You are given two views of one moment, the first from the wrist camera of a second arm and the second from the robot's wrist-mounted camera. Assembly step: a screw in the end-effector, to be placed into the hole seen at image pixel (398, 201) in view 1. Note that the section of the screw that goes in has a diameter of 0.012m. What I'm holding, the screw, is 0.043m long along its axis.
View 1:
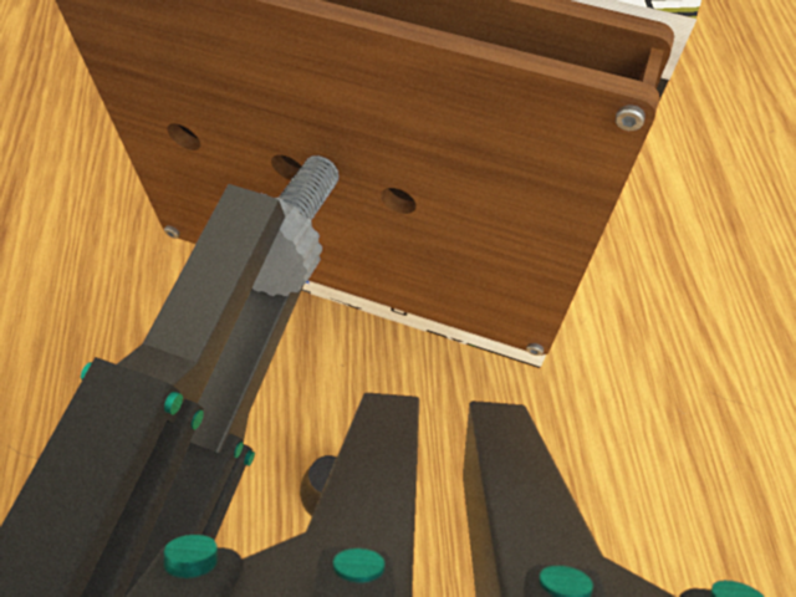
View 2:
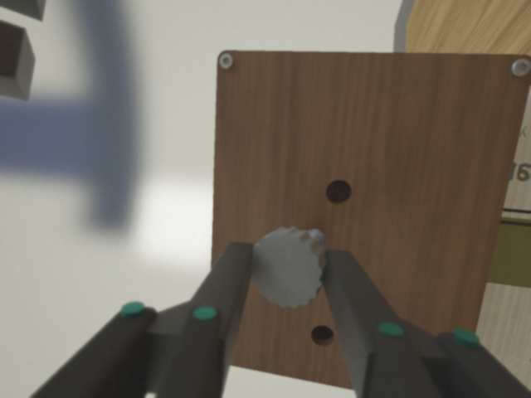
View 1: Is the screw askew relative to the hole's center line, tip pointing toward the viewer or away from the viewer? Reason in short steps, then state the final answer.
Tip at (322, 171)
30 mm back along its center line: (279, 229)
If it were straight, that would be at (282, 245)
The difference has a component of 10.7 px toward the viewer
At about 1.67 px/mm, that's 10.7 / 1.67 = 6.4 mm
Its rear end leans asin(6.4 / 30) = 12° that way, so its tip points away from the viewer
Answer: away
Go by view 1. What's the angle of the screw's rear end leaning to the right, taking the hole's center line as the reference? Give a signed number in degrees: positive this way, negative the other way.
-4
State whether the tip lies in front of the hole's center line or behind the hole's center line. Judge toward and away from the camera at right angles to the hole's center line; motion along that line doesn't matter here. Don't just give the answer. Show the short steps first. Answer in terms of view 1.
Tip at (322, 171), hole at (398, 201)
Gap along the axis ≈ 4.0 mm
Pushed straight in, it lands at (327, 162)
Its miss has a component of 1.9 px toward the viewer
Scale that way ≈ 1.83 px/mm
Offset = 1.9 / 1.83 = 1.0 mm
Answer: in front
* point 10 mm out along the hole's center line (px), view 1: (387, 224)
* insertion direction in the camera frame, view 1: [0.34, -0.81, 0.47]
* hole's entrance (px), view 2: (338, 192)
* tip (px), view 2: (314, 240)
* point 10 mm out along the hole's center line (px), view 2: (339, 195)
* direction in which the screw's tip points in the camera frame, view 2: [0.40, -0.15, 0.90]
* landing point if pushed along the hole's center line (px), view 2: (315, 237)
